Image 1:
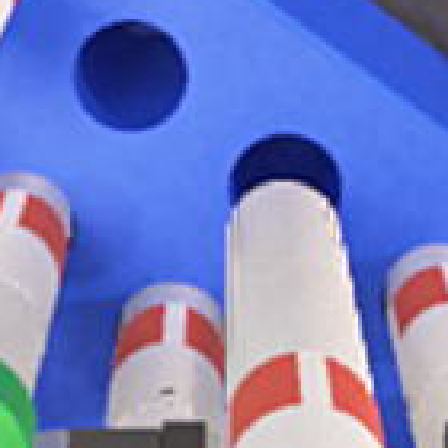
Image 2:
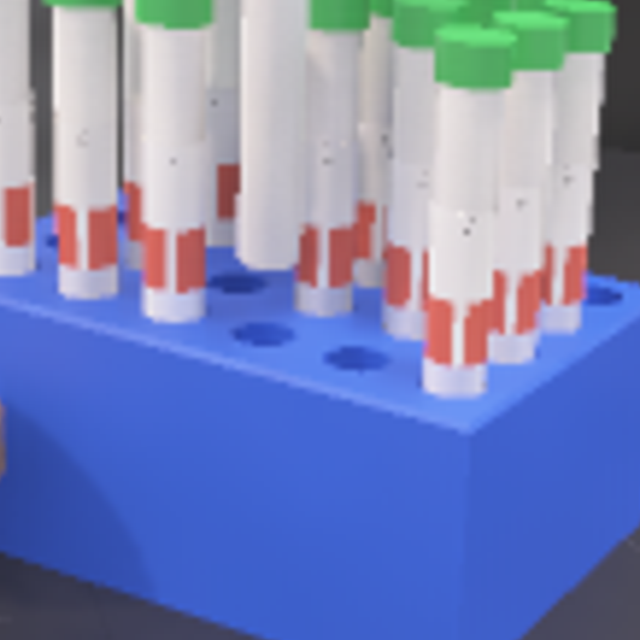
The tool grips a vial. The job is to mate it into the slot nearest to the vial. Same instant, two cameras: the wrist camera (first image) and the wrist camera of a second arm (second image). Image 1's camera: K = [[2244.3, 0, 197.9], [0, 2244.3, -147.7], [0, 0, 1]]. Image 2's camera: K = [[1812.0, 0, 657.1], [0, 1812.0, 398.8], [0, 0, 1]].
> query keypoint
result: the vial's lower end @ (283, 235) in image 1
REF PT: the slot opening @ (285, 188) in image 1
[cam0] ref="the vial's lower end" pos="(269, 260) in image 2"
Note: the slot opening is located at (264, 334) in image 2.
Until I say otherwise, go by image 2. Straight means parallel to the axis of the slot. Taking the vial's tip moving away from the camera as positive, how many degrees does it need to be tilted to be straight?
-3°
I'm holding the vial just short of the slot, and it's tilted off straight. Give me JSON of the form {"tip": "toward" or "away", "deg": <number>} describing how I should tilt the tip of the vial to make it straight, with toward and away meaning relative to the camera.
{"tip": "toward", "deg": 3}
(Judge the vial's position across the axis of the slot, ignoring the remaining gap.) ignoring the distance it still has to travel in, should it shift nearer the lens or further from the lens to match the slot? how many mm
nearer the lens, 0.7 mm
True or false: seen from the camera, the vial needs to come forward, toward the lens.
True
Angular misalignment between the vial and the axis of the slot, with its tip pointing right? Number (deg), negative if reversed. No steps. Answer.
0
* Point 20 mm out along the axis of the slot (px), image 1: (291, 249)
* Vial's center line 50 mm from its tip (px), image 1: (300, 412)
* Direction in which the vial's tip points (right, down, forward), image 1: [0.01, -0.08, 1.00]
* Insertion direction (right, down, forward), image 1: [0.01, -0.12, 0.99]
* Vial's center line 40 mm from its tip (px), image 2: (274, 32)
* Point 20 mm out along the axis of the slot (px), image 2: (266, 225)
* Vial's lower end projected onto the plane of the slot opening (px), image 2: (267, 332)
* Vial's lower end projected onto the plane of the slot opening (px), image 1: (279, 195)
